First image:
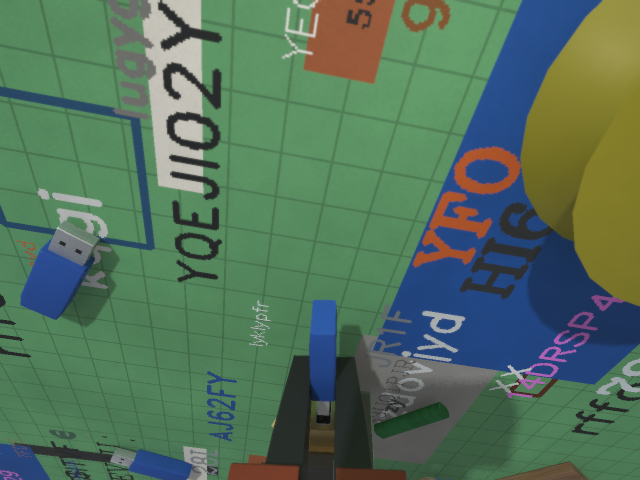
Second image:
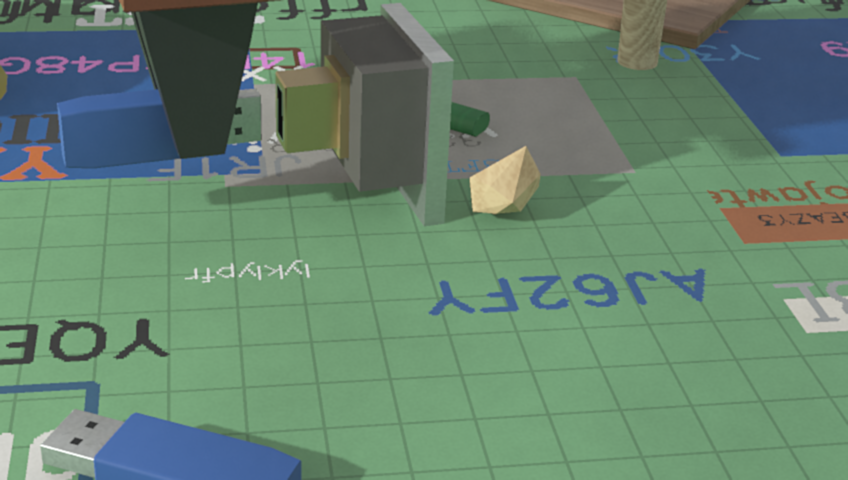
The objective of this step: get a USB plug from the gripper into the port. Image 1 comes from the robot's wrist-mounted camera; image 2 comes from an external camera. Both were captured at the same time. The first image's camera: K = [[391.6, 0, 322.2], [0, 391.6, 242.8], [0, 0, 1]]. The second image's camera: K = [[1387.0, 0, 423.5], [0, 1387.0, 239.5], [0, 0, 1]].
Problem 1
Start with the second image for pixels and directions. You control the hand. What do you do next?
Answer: It's lined up and straight, so guide it straight in.

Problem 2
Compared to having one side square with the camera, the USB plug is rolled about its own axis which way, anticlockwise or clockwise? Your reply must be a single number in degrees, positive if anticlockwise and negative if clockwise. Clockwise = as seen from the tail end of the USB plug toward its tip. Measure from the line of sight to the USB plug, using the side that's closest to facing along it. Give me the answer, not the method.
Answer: -26

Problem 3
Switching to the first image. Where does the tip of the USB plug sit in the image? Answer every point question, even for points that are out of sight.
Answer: (323, 400)

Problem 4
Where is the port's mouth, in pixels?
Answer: (323, 407)

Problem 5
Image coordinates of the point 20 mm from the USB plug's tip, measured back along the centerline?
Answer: (323, 368)

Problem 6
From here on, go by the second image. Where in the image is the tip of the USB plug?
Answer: (259, 114)

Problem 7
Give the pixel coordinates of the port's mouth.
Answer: (280, 112)

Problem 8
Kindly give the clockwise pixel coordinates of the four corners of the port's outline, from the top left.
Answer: (277, 83), (282, 92), (283, 141), (277, 131)

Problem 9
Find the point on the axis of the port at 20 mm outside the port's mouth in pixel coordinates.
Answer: (197, 121)

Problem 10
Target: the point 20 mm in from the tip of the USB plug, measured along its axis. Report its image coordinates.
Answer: (176, 123)

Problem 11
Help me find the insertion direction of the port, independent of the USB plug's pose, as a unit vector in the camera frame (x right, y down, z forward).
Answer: [0.94, -0.13, 0.31]

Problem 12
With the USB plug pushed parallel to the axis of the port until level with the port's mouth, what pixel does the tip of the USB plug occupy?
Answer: (280, 112)

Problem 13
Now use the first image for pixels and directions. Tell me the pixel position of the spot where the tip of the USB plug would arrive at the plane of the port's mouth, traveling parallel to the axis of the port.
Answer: (323, 407)
